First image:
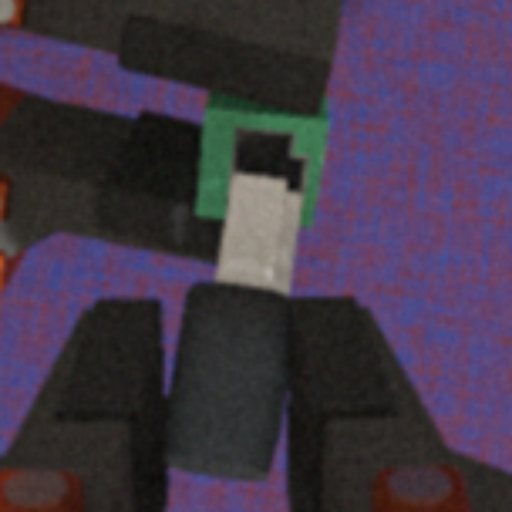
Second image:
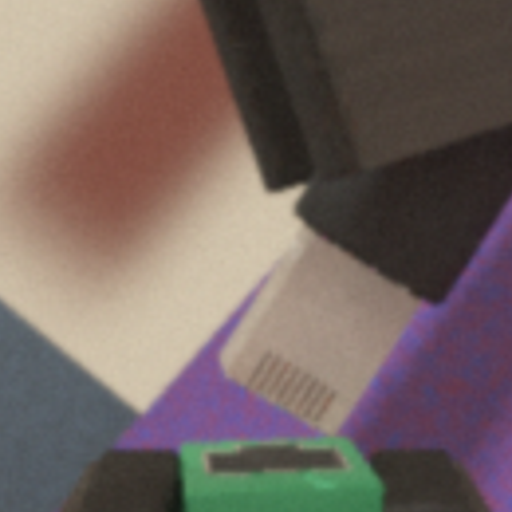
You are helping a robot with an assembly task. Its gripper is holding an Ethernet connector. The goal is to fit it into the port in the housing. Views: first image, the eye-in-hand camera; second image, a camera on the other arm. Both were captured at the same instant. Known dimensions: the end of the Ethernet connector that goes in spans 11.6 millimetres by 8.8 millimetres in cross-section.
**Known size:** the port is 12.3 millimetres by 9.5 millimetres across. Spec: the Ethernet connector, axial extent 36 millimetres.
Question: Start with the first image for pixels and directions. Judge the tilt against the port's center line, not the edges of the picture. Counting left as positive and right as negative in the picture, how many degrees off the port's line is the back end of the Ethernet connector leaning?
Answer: 5°
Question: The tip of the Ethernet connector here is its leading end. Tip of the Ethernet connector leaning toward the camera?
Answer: Yes
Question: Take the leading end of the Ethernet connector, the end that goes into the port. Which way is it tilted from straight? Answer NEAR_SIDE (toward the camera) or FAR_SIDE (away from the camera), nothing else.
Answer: NEAR_SIDE
